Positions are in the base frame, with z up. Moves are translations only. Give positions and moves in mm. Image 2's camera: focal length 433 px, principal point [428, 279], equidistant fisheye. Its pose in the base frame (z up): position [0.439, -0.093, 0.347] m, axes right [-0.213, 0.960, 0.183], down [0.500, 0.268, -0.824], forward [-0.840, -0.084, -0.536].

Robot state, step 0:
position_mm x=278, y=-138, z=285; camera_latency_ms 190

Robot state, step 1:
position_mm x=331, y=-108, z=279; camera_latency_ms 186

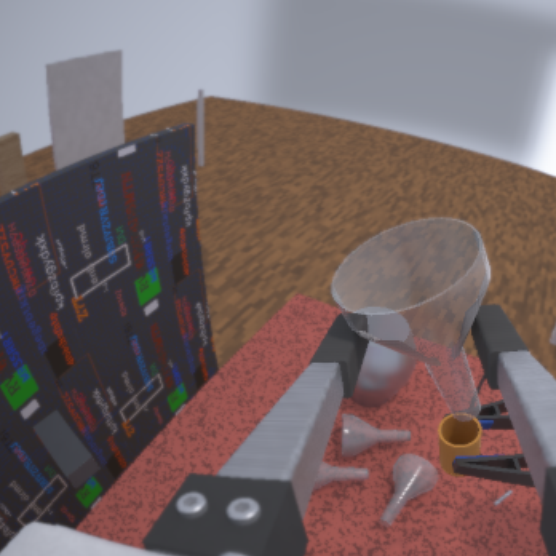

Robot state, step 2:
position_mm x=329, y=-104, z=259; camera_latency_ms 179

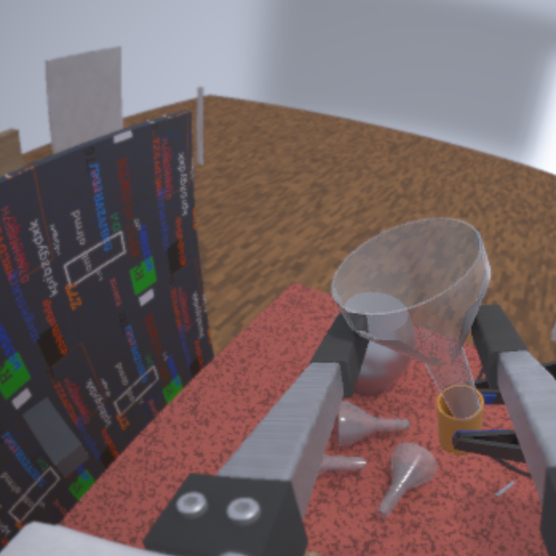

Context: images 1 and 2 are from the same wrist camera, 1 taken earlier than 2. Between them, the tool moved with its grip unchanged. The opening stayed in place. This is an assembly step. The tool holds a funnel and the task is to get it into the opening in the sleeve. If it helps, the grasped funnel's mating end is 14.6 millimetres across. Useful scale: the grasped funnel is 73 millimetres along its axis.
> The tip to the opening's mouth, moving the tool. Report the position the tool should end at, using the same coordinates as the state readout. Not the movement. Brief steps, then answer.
Now at x=329, y=-104, z=259
Move by x=-11, y=-2, z=-8
x: 329 - 11 = 318
y: -104 - 2 = -106
z: 259 - 8 = 251
Final answer: x=318, y=-106, z=251
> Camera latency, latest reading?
179 ms
